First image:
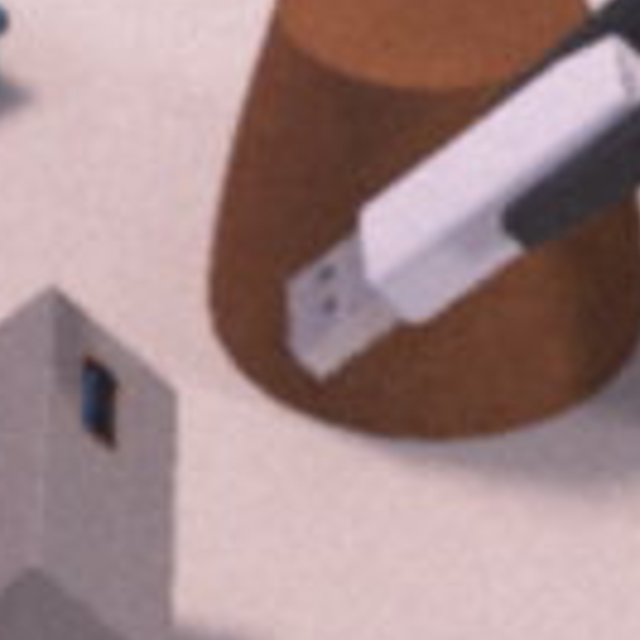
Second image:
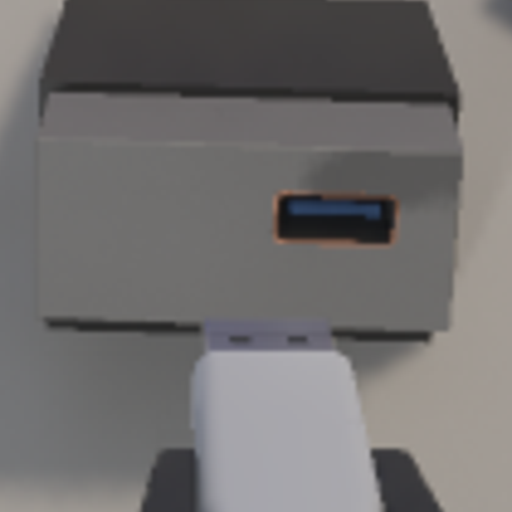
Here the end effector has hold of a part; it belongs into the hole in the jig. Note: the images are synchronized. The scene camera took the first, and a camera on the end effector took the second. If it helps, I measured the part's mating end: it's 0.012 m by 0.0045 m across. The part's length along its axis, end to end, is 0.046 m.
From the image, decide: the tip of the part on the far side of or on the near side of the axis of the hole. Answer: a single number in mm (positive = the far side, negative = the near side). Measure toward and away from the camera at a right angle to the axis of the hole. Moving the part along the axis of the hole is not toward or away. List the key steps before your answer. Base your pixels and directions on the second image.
The second image: tip at (265, 339), hole at (335, 219)
The first image: tip at (302, 331), hole at (99, 401)
Let g be the gap along the axis, d the offset away from the second image's camera, and s the offset to the right in the second image
s ≈ -8.0 mm
In the second image it looks 10.5 mm out along the axis: 0.35 g + 0.93 d + 0.05 s = 10.5
In the first image it looks 21.8 mm out along the axis: 0.89 g + 0.29 d + 0.36 s = 21.8
Solving: g = 27.3 mm, d = 1.5 mm
Final answer: 1.5
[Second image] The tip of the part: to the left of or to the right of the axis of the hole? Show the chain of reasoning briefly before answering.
Tip at (265, 339), hole at (335, 219)
Gap along the axis ≈ 27.4 mm
Pushed straight in, it lands at (262, 236)
Its miss has a component of 74.3 px left
Scale that way ≈ 9.27 px/mm
Offset = 74.3 / 9.27 = 8.0 mm
Final answer: left
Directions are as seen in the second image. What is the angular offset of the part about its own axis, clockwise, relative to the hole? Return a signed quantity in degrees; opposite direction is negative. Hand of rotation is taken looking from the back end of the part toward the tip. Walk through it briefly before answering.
Across its tip, its midline runs from (203, 339) to (328, 339)
Matched to the hole, that would run from (203, 338) to (328, 340)
So it's rolled about 1° counterclockwise
Final answer: -1
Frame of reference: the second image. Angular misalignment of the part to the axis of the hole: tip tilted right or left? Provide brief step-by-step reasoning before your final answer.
Tip at (265, 339)
30 mm back along its center line: (283, 482)
If it were straight, that would be at (271, 489)
The difference has a component of 12.8 px right
At about 12.29 px/mm, that's 12.8 / 12.29 = 1.0 mm
Its back end leans asin(1.0 / 30) = 2° that way, so its tip points left
Final answer: left
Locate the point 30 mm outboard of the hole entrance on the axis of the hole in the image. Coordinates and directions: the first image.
(306, 259)
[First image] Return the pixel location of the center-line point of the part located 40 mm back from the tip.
(594, 116)
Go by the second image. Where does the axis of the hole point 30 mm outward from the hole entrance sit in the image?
(350, 331)
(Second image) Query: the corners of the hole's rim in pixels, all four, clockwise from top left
(277, 194), (395, 198), (392, 243), (275, 239)
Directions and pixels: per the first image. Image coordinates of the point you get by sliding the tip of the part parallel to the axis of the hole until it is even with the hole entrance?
(111, 460)
